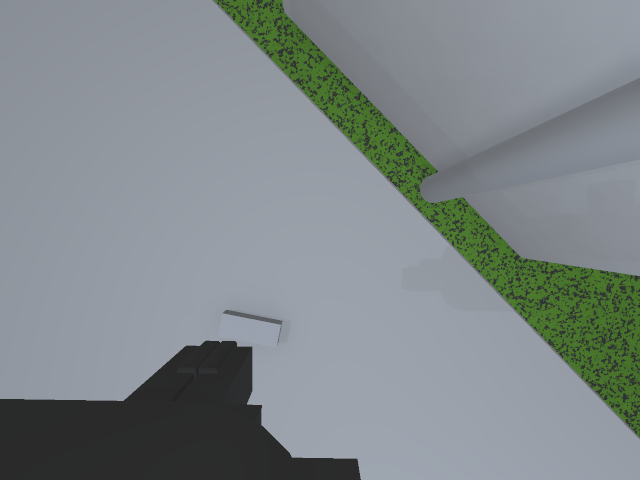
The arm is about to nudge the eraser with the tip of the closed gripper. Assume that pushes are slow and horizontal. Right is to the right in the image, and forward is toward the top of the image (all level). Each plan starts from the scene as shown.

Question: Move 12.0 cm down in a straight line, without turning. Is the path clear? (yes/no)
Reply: yes

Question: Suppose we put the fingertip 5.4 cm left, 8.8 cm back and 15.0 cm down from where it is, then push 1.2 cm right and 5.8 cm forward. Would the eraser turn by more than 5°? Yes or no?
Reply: Yes

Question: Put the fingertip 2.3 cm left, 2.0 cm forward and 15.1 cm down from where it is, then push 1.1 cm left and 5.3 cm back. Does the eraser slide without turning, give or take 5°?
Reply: No.

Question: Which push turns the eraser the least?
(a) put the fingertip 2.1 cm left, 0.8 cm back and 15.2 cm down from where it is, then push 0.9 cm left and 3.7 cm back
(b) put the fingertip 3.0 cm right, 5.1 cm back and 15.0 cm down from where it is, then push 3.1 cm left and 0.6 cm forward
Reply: (b)
